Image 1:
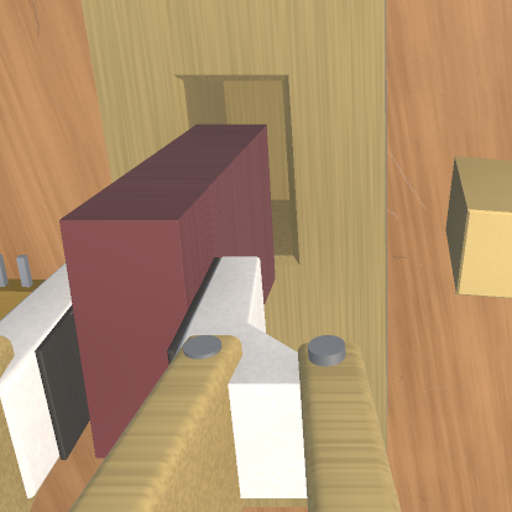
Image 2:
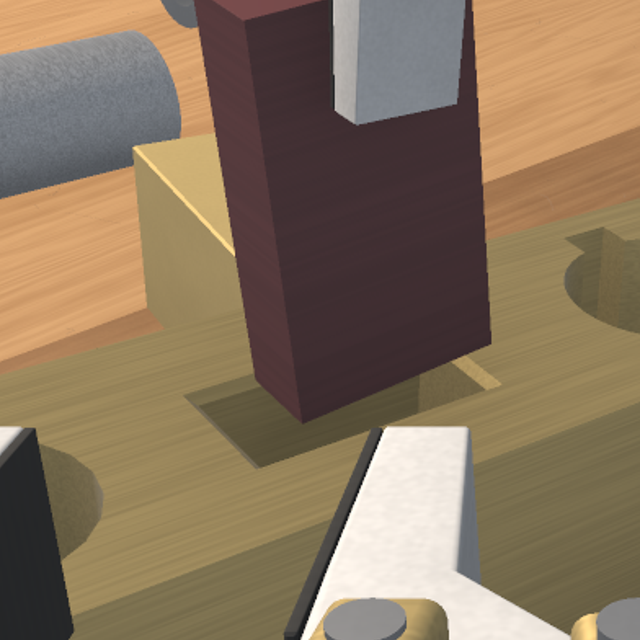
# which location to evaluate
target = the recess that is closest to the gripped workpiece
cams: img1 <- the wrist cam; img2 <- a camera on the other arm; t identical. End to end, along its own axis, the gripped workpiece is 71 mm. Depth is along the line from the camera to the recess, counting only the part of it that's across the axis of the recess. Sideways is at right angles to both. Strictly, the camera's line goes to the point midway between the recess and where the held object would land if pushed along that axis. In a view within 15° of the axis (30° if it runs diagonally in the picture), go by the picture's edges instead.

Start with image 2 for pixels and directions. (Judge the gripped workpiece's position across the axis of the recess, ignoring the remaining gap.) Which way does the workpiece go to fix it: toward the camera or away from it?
Toward the camera, 2.7 mm.
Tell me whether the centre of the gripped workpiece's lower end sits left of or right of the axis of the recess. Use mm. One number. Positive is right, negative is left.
5.1
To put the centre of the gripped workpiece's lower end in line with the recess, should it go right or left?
left
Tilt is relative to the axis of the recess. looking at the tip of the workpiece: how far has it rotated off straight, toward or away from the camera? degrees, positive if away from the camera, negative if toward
+3°
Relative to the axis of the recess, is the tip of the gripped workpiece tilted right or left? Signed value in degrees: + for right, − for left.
5
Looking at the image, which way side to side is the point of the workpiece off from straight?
Right
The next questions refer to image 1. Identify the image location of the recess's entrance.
(239, 175)
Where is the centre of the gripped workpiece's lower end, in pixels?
(237, 204)
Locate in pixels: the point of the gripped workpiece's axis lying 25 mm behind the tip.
(211, 239)
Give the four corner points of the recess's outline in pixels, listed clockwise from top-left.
(181, 82), (280, 82), (292, 258), (202, 258)
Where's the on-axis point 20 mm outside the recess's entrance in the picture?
(221, 207)
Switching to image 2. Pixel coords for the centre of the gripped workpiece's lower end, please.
(376, 362)
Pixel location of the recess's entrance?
(346, 389)
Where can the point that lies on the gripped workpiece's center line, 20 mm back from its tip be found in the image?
(365, 264)
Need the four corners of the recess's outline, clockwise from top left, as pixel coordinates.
(197, 396), (419, 328), (488, 382), (261, 460)
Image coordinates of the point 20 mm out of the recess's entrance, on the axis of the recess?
(344, 289)
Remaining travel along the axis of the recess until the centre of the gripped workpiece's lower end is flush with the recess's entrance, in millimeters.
4.0 mm
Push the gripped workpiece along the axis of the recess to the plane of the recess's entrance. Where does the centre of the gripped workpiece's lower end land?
(376, 381)
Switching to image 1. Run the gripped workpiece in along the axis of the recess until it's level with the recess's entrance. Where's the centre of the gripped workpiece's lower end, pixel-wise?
(240, 197)
